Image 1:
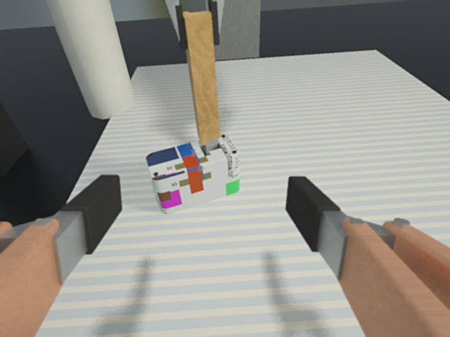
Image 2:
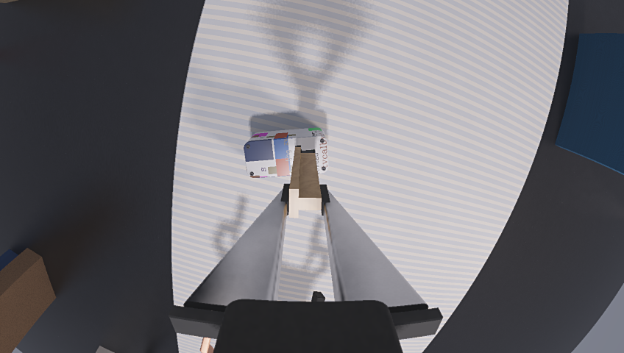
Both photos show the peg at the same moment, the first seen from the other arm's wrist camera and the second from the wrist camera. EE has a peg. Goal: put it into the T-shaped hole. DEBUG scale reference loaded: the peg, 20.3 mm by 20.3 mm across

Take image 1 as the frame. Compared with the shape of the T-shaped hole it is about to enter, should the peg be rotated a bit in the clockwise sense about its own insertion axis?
No

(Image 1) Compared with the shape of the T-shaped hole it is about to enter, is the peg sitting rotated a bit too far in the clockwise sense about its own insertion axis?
Yes

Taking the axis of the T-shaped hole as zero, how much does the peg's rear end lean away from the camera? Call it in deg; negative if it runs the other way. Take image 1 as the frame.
0

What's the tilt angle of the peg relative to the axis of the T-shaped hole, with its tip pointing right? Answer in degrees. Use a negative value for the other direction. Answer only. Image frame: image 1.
0

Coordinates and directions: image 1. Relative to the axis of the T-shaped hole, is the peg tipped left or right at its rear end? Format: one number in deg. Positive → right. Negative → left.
0
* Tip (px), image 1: [209, 137]
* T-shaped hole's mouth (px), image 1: [211, 147]
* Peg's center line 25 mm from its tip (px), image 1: [207, 115]
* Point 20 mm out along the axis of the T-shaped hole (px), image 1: [209, 131]
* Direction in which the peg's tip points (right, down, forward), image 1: [0.05, 0.76, 0.65]
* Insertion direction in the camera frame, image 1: [0.05, 0.76, 0.65]
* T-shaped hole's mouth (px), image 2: [305, 154]
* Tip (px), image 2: [304, 157]
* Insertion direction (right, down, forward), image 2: [-0.03, -0.34, 0.94]
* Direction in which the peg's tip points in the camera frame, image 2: [-0.03, -0.34, 0.94]
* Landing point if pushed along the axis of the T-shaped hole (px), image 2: [304, 153]
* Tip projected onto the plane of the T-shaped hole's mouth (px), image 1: [210, 147]
